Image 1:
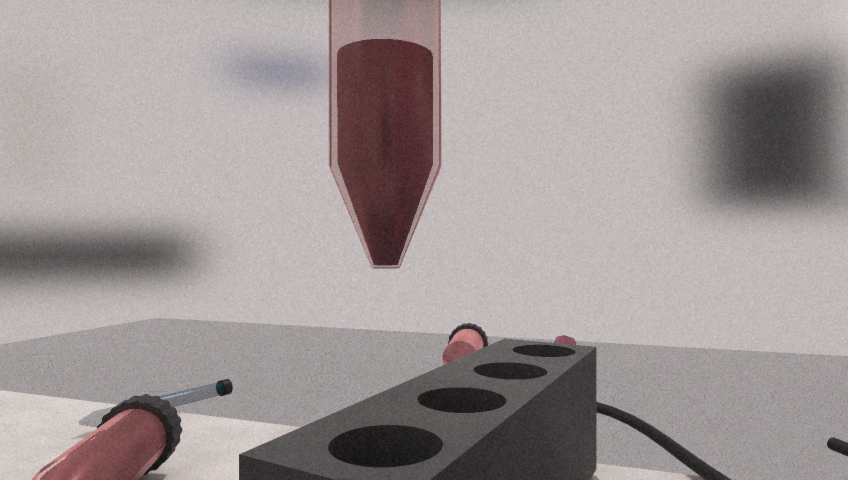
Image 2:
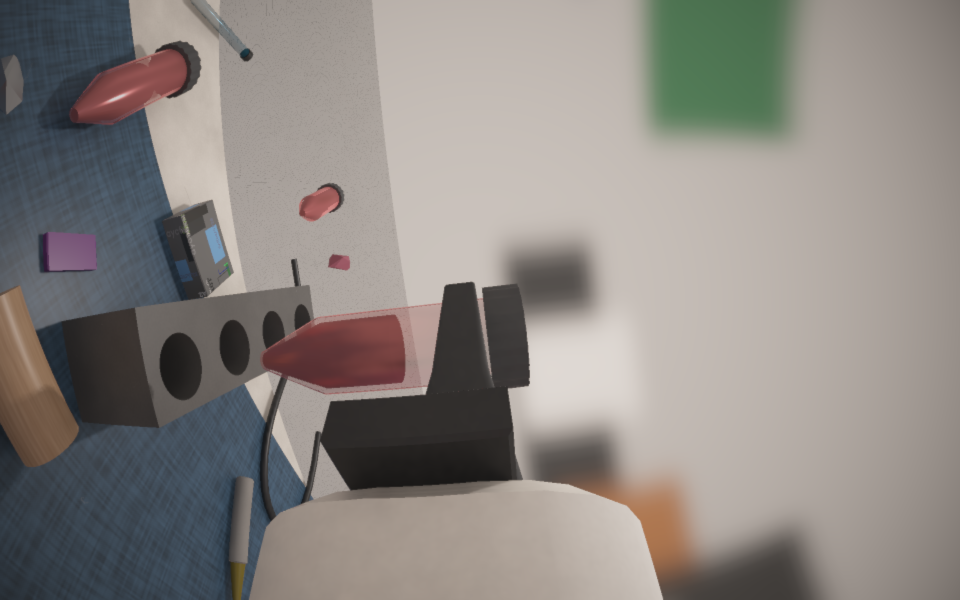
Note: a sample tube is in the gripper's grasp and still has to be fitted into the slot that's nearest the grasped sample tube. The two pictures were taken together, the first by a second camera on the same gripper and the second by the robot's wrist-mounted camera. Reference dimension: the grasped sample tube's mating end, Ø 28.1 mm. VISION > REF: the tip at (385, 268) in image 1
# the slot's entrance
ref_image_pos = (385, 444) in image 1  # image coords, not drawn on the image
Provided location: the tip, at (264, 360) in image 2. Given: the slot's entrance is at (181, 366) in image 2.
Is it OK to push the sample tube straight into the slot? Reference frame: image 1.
Yes. It's lined up and straight, so slide it straight in.
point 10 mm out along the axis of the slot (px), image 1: (385, 404)
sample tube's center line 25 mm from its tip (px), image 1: (385, 168)
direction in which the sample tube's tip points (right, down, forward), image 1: [0.00, 1.00, 0.00]
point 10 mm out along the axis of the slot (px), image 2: (198, 365)
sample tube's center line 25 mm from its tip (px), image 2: (323, 355)
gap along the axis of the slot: 44.1 mm
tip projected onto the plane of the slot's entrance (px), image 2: (181, 366)
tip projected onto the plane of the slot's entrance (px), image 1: (385, 443)
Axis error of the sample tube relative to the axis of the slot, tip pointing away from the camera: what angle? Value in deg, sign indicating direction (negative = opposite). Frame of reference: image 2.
0.0
